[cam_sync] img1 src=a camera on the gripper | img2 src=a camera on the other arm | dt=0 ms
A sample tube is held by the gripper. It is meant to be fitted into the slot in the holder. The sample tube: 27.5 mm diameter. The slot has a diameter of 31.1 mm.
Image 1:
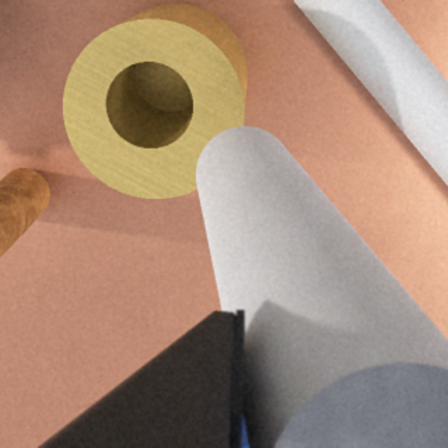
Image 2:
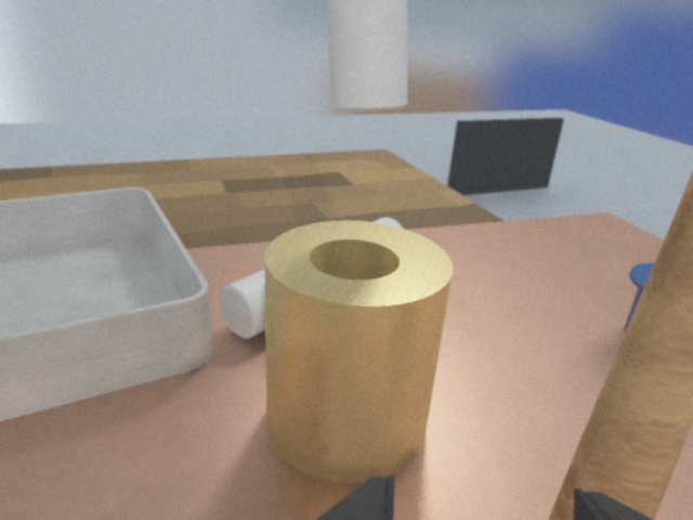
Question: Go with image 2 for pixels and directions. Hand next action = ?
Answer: Tilt the sample tube's back end 6° to the right and 7° toward the viewer, pivoting on its tip. Shift the sample tube 35 mm toward the viewer. Then slide it straight in.
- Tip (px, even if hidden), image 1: x=244, y=173
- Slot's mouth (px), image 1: x=149, y=105
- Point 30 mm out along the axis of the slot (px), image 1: x=134, y=126
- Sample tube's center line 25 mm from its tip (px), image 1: x=256, y=199
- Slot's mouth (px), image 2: x=354, y=258
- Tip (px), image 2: x=368, y=108
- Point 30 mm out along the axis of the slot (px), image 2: x=360, y=173
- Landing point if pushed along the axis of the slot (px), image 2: x=360, y=219
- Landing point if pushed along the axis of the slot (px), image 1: x=246, y=133

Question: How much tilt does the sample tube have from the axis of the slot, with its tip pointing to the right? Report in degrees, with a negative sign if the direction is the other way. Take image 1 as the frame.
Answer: -8

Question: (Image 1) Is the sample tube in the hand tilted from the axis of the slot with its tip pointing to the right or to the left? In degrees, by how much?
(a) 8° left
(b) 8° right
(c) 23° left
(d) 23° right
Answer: a
